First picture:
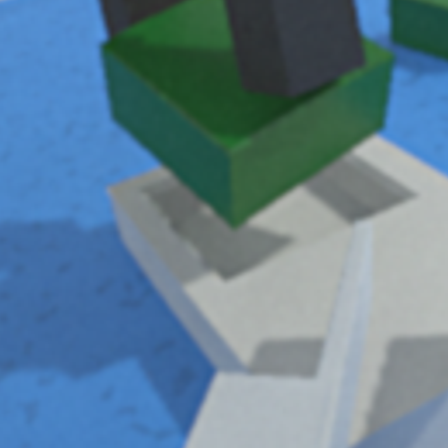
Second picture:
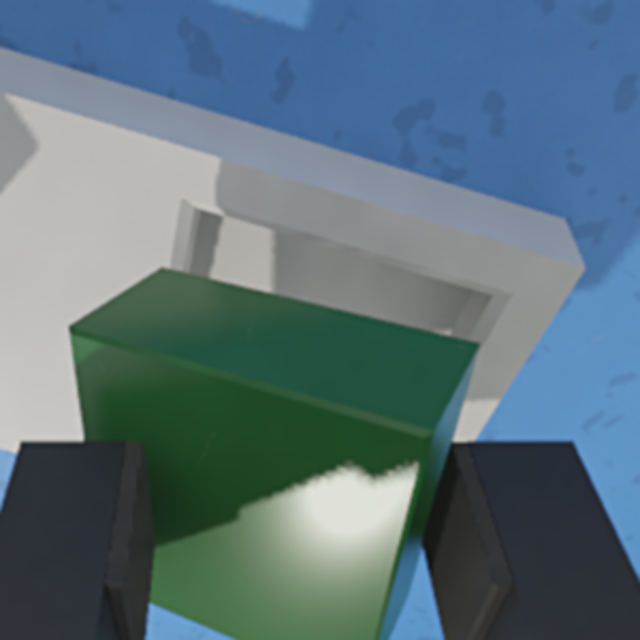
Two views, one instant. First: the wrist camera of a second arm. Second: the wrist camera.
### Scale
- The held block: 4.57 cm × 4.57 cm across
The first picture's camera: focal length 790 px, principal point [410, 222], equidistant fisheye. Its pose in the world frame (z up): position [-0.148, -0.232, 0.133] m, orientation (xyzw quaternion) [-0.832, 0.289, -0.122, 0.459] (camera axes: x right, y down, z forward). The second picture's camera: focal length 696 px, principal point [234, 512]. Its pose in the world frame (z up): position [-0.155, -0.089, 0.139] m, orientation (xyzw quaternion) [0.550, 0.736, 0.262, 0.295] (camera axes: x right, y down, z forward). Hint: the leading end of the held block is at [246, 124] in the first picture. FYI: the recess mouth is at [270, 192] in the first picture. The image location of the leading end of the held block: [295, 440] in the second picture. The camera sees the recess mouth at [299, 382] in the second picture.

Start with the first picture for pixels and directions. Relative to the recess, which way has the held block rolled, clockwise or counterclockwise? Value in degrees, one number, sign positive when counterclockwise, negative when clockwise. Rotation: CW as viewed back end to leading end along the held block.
13
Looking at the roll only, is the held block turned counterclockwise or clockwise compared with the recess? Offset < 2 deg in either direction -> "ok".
counterclockwise
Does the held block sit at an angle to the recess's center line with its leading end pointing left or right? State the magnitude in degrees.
6 deg left
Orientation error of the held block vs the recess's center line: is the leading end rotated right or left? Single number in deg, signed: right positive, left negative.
-6
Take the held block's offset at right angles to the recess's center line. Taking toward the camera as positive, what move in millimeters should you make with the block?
-1 mm
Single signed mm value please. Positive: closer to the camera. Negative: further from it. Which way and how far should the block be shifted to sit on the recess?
-1
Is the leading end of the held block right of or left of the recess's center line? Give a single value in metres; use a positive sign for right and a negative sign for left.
-0.003
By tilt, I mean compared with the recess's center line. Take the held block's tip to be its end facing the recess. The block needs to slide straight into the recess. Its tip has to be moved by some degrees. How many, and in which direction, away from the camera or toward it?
19 degrees, toward the camera.
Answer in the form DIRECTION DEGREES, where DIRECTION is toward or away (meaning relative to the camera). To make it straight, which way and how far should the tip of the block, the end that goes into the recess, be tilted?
toward 19
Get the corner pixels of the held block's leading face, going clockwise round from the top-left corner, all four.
[115, 120], [257, 43], [381, 130], [234, 229]
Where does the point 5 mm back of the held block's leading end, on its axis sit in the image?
[246, 108]
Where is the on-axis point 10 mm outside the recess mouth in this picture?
[264, 156]
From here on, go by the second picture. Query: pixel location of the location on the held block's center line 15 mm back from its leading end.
[253, 494]
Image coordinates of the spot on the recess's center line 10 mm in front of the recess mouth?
[294, 417]
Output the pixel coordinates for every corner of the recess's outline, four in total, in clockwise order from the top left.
[192, 212], [494, 301], [378, 507], [149, 445]
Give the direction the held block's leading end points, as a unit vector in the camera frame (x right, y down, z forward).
[0.46, -0.57, 0.68]
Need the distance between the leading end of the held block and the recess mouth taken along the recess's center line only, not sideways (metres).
0.020
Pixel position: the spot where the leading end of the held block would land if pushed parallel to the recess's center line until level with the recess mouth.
[305, 369]
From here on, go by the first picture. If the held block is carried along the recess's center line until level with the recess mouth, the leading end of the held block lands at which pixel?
[259, 196]
